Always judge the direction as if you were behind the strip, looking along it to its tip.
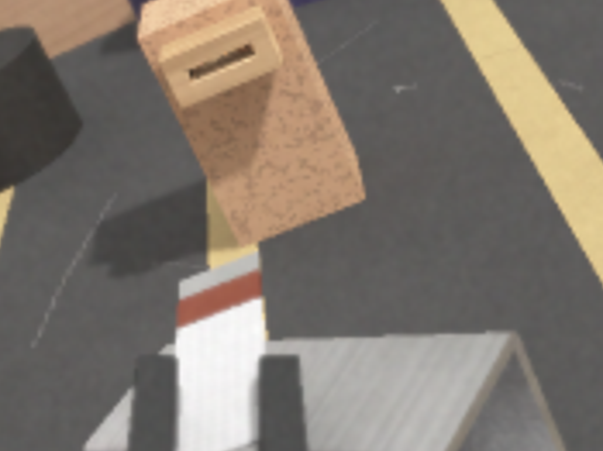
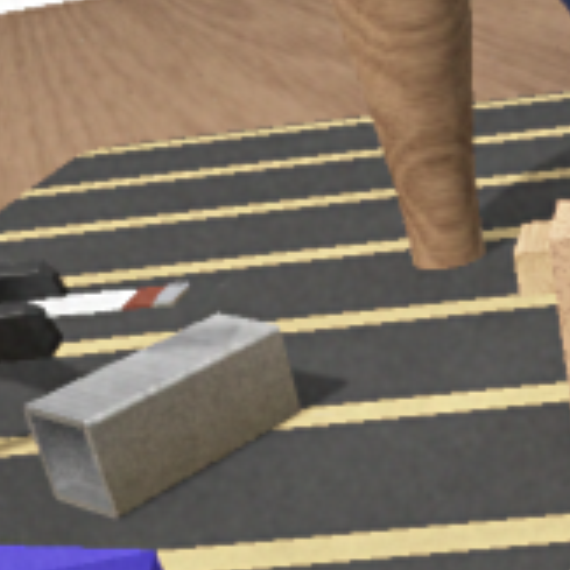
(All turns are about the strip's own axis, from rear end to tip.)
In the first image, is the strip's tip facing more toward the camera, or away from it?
Away

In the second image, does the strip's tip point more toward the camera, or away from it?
Toward

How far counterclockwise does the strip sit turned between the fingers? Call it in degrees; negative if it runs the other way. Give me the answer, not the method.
24

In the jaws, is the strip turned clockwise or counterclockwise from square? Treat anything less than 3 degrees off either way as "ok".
Counterclockwise
